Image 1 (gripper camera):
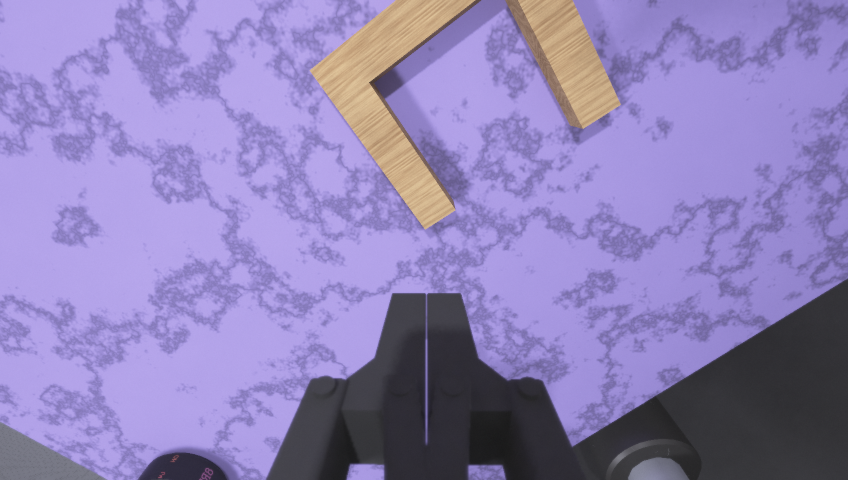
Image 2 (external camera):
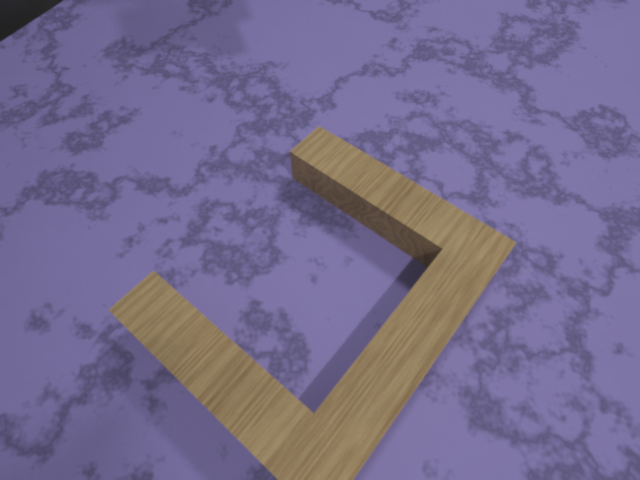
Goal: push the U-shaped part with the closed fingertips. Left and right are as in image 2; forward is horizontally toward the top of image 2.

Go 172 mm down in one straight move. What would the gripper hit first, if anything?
The U-shaped part
